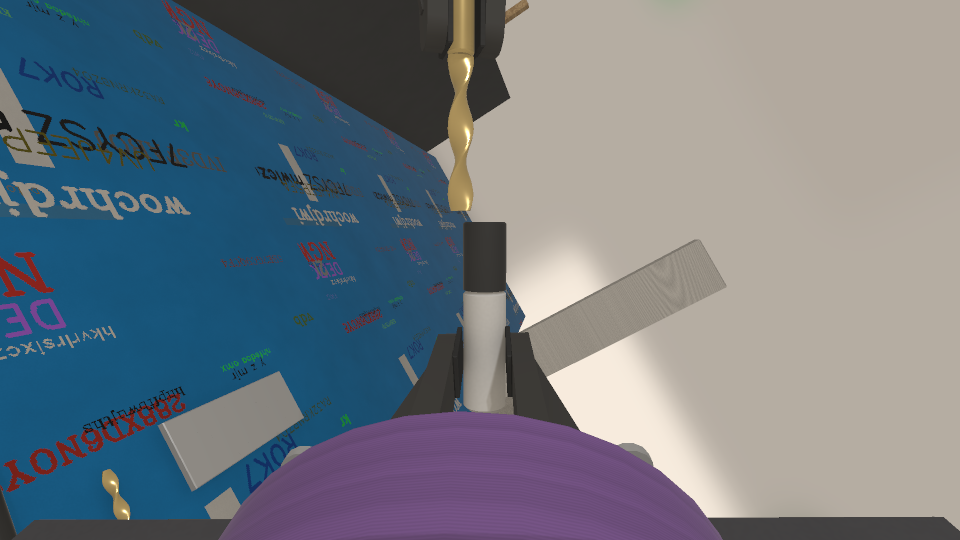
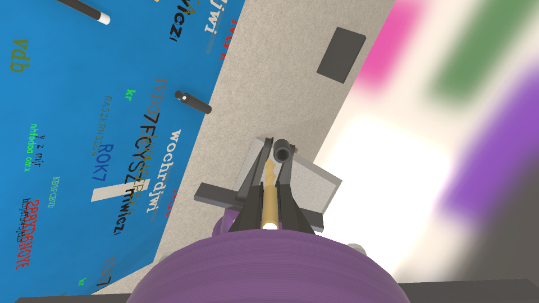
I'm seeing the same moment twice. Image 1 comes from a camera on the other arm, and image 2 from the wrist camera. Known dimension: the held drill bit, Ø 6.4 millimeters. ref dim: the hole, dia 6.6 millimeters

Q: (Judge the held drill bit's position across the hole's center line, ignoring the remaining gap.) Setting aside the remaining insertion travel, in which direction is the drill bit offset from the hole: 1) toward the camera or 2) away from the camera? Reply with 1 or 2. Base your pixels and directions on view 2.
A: 2
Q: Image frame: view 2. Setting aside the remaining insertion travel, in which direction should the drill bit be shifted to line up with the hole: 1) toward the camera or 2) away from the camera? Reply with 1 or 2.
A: 1
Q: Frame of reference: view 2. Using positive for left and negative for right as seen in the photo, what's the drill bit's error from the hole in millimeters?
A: +7.4 mm
